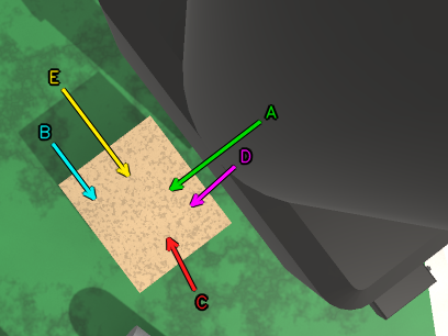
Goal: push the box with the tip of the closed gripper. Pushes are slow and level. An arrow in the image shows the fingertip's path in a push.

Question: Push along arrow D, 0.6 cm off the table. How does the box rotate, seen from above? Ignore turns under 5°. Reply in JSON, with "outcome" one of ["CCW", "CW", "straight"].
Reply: {"outcome": "CW"}
